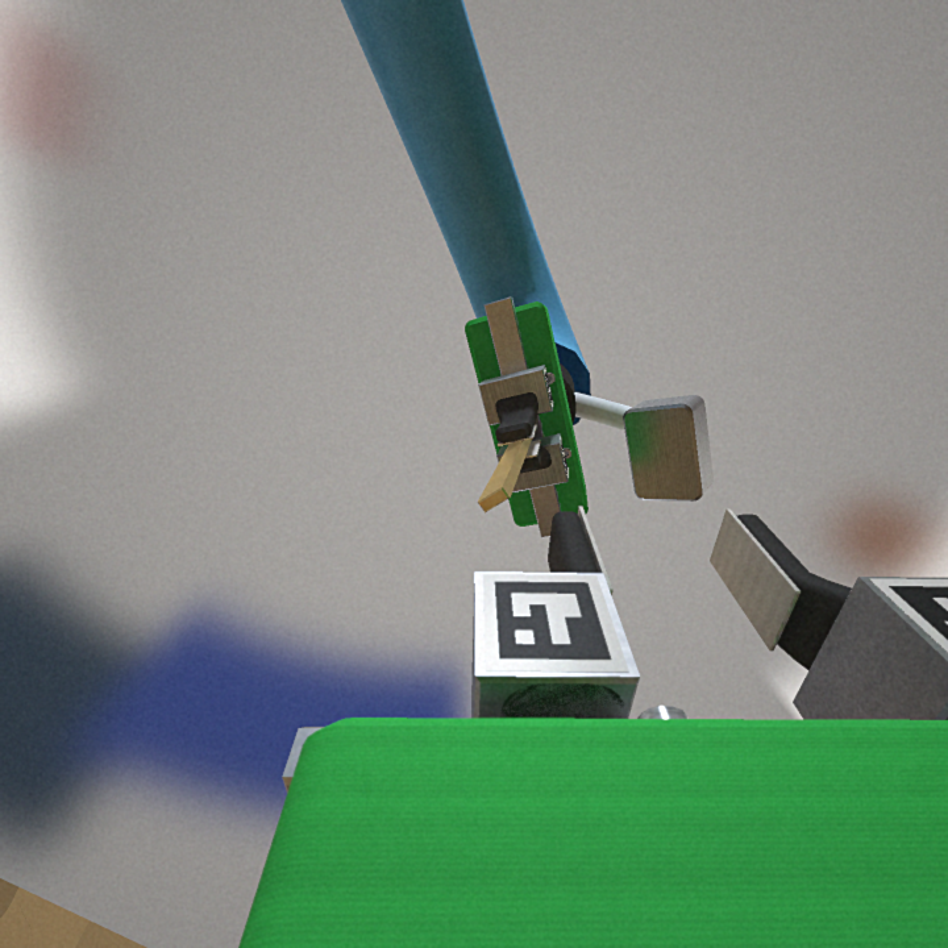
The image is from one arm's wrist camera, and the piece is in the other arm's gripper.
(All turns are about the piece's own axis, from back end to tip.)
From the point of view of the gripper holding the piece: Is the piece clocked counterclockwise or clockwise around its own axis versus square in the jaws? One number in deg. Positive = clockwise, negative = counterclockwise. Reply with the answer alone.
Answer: +21

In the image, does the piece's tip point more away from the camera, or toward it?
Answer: Toward
